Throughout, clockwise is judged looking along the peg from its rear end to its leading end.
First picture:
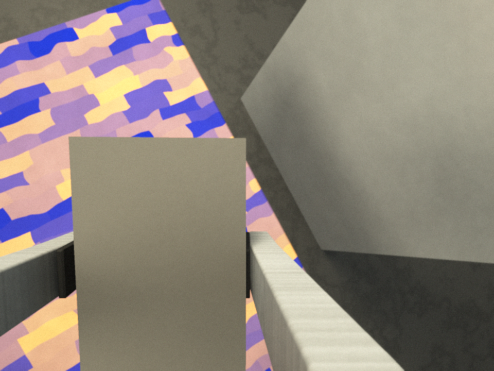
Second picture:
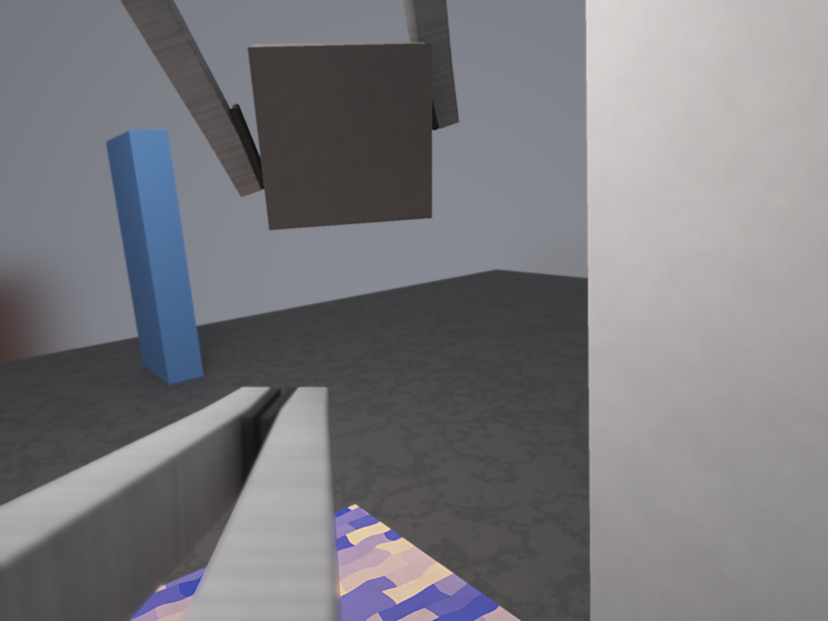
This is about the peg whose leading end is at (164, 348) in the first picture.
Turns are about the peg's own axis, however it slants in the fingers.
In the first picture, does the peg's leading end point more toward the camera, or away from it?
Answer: Away
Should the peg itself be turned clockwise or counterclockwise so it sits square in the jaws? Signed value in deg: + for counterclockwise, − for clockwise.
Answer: -15.6
